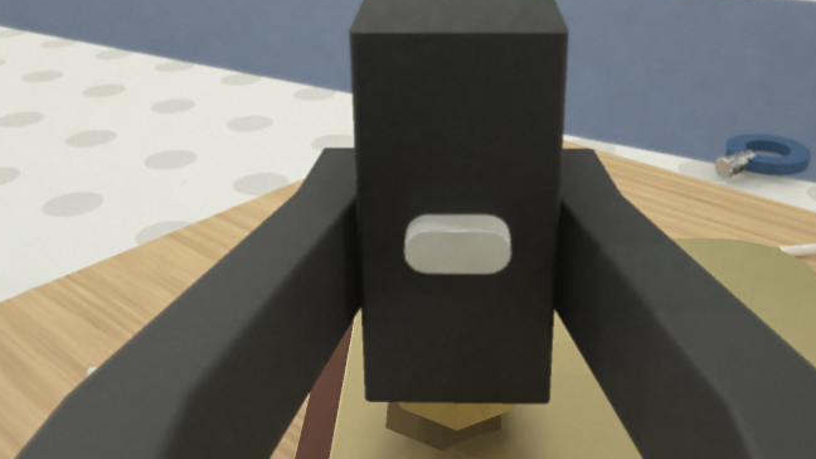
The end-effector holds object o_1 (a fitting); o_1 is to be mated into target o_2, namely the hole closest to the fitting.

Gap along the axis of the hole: 4 mm
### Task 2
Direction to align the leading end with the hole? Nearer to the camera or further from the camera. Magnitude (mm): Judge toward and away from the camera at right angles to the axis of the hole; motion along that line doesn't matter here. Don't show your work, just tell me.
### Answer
0 mm
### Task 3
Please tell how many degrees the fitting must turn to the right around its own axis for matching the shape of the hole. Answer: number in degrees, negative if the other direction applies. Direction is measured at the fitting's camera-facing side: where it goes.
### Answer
1
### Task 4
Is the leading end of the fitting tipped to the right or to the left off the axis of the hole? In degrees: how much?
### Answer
0 deg
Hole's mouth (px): [443, 406]
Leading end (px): [457, 388]
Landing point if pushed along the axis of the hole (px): [457, 404]
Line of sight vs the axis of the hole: 52 deg
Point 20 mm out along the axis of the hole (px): [443, 313]
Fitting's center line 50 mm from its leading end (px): [458, 136]
